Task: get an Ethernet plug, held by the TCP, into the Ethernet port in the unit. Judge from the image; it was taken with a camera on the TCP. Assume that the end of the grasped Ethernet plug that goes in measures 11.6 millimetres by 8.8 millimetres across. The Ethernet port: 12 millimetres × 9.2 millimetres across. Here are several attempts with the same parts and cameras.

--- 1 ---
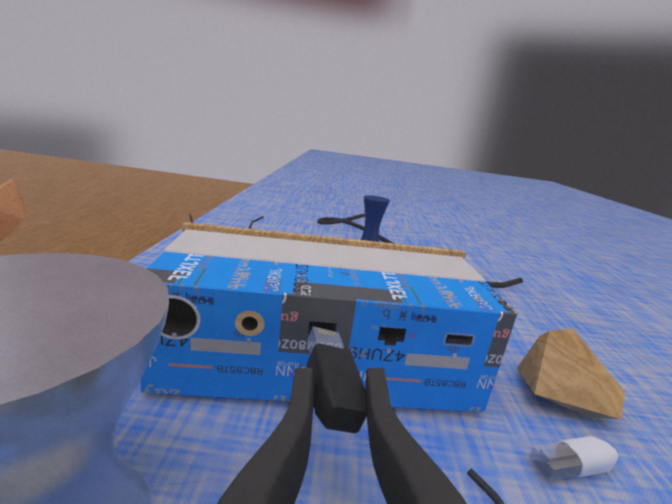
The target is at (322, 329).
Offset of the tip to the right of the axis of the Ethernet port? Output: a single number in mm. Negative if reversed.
+0.3

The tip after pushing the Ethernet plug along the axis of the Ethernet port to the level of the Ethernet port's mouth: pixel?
(322, 326)

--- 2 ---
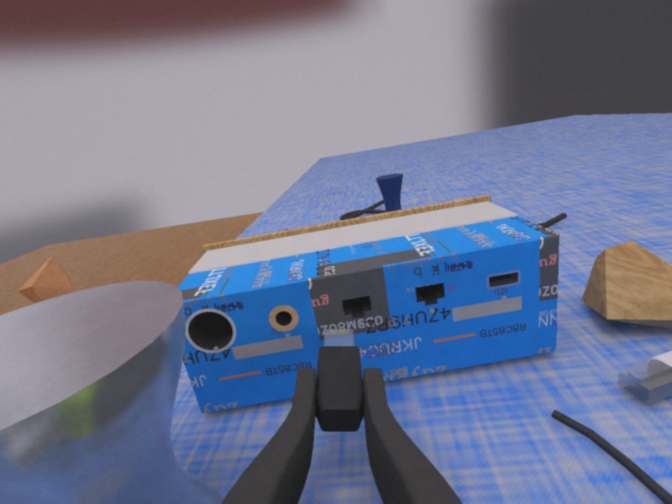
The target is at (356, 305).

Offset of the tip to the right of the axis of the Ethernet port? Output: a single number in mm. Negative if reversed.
-9.5

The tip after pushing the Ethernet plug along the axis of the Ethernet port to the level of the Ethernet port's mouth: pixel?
(338, 330)
